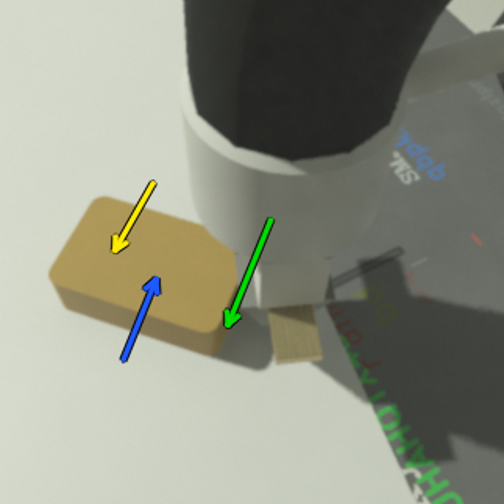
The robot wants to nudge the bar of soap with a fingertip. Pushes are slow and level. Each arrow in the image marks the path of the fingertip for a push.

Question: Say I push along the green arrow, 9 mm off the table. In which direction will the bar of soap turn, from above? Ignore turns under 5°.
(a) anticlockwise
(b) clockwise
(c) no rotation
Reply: b
